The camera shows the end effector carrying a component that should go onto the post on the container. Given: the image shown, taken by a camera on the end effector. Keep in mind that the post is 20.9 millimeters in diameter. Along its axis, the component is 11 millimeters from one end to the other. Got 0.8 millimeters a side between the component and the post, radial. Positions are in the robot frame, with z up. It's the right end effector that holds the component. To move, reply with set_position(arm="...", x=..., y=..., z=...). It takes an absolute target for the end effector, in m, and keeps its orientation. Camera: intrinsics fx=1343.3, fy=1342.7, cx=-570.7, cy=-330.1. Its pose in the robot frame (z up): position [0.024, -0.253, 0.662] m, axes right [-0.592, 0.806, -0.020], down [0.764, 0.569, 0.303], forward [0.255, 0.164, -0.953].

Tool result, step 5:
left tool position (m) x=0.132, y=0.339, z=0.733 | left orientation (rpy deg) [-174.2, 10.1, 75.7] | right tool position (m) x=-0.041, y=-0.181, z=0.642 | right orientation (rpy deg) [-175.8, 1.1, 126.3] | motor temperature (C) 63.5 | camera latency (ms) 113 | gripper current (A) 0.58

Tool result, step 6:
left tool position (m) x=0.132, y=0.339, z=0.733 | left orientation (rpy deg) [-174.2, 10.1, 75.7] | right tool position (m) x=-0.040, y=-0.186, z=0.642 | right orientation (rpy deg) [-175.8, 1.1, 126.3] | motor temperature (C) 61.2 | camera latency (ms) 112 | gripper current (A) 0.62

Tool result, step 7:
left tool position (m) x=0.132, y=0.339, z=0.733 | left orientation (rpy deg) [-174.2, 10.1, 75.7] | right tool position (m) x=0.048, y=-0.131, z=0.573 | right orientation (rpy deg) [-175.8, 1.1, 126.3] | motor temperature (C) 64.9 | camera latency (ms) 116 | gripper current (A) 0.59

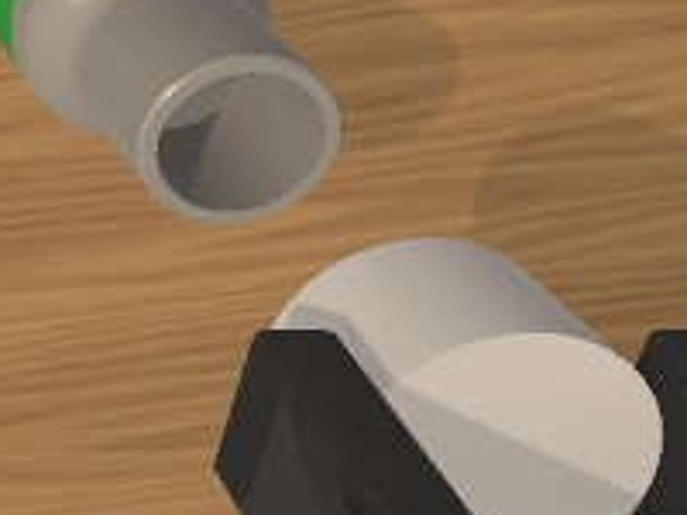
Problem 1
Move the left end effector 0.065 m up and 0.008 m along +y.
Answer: set_position(arm="left", x=0.132, y=0.347, z=0.798)

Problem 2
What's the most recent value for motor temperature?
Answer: 64.9 C

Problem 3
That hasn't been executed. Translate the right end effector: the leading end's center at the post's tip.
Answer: set_position(arm="right", x=0.045, y=-0.136, z=0.550)
